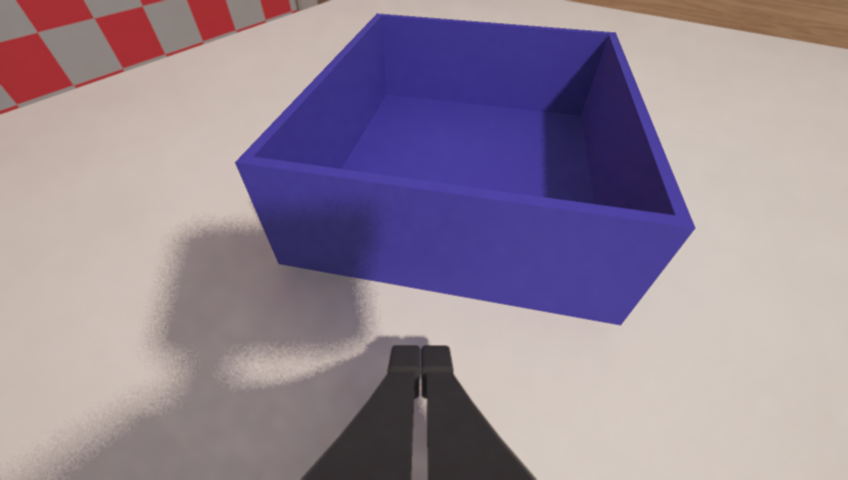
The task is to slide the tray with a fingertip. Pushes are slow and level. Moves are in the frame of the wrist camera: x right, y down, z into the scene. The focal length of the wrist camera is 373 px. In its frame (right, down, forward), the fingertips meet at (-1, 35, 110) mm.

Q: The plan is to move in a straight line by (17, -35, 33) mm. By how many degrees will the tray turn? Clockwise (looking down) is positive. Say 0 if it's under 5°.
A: 0

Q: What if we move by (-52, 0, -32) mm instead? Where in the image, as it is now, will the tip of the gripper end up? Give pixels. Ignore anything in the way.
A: (174, 407)

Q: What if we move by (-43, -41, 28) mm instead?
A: (305, 225)

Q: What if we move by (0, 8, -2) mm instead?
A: (421, 388)

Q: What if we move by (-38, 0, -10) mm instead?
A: (278, 371)
